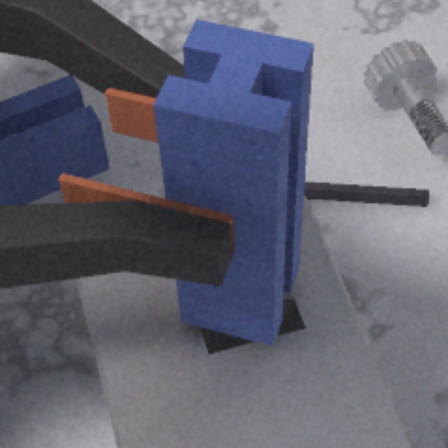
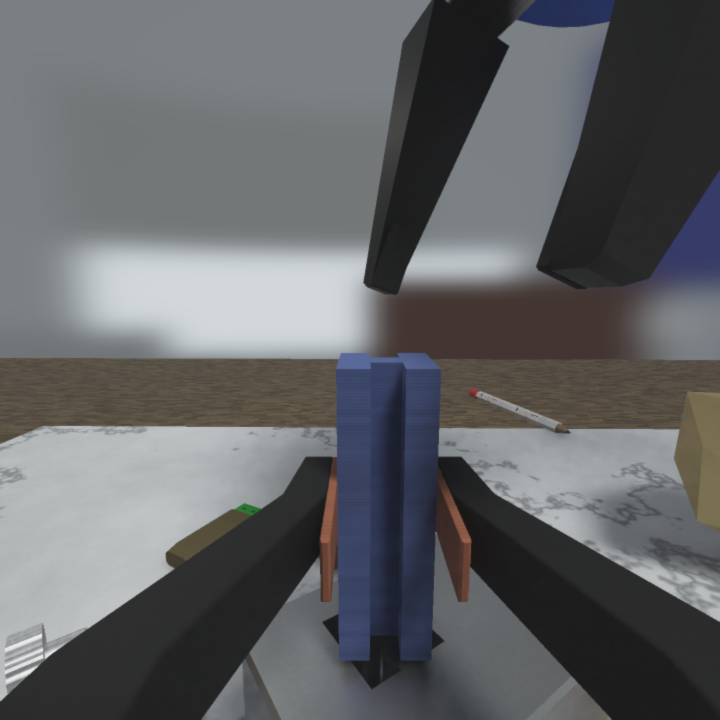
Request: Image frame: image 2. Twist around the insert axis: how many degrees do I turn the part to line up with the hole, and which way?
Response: 34°, counterclockwise
